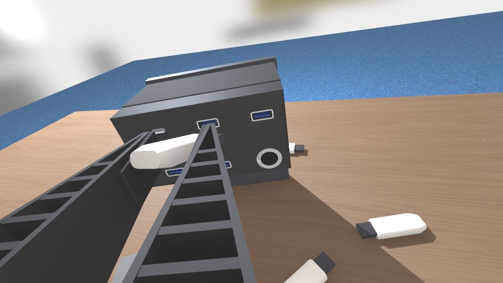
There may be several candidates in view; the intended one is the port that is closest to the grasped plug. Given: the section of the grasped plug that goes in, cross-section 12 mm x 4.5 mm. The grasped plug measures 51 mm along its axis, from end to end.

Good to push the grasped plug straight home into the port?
No. Tilt the grasped plug's rear end 25° right and 17° to the far side, pivoting on its tip. Move the grasped plug 5.7 mm left and 3.1 mm to the far side. Then slide it straight in.
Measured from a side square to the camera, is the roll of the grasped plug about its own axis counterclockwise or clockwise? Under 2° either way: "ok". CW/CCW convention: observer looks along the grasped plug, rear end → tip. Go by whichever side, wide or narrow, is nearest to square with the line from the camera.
Clockwise
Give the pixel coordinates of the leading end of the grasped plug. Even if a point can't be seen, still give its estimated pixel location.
(214, 138)
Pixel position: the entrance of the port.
(208, 124)
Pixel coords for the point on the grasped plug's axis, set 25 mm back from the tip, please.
(188, 146)
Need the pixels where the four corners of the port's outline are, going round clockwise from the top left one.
(197, 122), (216, 119), (218, 125), (199, 128)
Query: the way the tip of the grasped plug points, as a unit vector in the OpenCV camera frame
[0.30, -0.14, 0.94]
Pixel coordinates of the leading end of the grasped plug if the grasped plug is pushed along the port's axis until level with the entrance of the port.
(218, 122)
